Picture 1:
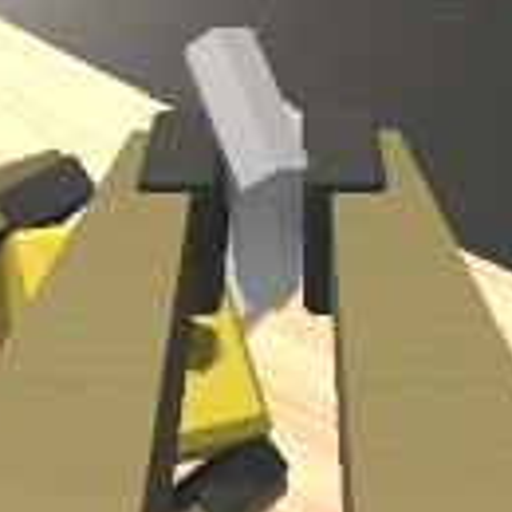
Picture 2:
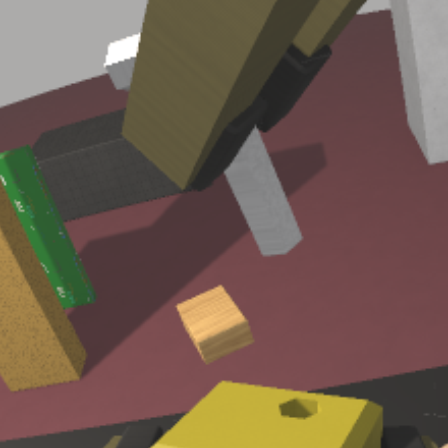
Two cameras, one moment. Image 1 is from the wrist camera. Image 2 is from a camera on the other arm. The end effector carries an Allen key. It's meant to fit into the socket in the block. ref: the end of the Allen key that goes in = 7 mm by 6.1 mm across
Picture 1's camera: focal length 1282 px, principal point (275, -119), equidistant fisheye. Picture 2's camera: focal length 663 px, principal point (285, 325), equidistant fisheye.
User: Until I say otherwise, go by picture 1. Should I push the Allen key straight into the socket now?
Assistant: Not yet. Swing the Allen key's back end 27° right, pivoting on its leading end. Shift the Allen key 4.3 mm right and 1.4 mm up in the image. Then push it straight in.
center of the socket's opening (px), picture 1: (199, 348)
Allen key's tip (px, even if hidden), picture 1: (268, 282)
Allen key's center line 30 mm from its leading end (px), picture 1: (262, 158)
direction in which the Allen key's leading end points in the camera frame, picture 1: [0.01, 0.62, 0.78]
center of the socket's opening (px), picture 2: (299, 408)
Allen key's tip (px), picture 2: (281, 243)
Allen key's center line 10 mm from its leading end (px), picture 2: (255, 185)
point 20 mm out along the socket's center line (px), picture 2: (295, 291)
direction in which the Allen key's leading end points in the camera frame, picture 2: [0.33, 0.70, 0.63]
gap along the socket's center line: 28.6 mm
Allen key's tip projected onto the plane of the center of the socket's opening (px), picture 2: (289, 421)
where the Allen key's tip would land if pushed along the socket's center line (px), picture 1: (166, 353)
